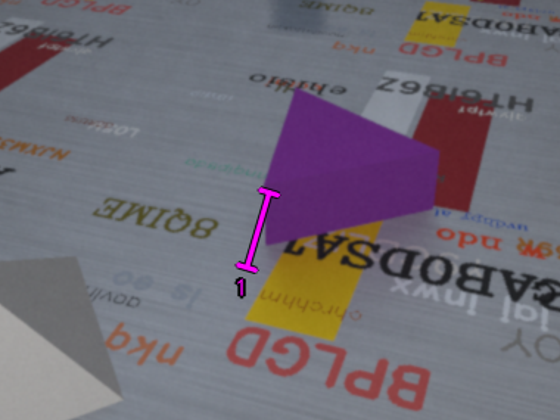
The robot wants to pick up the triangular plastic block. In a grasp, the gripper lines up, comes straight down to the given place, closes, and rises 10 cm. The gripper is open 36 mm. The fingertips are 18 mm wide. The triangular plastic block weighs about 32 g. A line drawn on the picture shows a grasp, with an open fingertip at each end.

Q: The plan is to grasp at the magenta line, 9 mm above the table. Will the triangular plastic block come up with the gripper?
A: No
